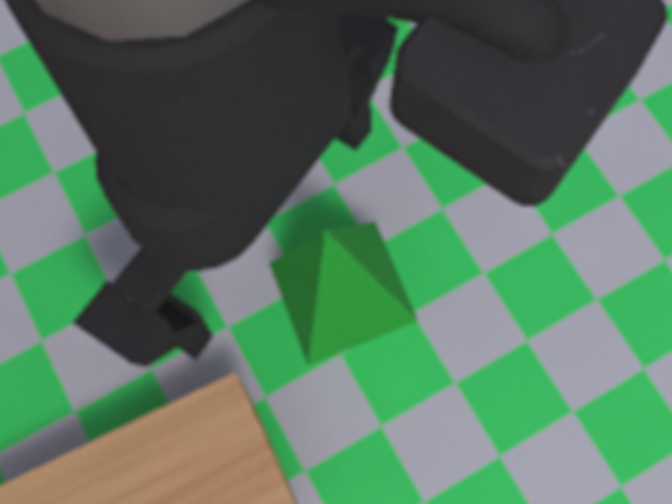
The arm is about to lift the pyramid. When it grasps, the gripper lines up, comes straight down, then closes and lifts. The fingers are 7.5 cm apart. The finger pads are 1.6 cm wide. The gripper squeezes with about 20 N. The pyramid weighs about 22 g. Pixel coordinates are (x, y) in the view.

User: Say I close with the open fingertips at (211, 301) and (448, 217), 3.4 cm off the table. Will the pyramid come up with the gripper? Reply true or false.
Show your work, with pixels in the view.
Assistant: Way in: clear.
The fingers overlap it by 1.5 cm from their tips.
Width at the pads: 1.2 cm
Once gripped, the pads press on it about 20° from head-on.
Weight: about 22 g
Center of mass: (338, 277), 0.0 cm horizontally from the middle of where it's gripped
The pads can hold that.
Answer: true
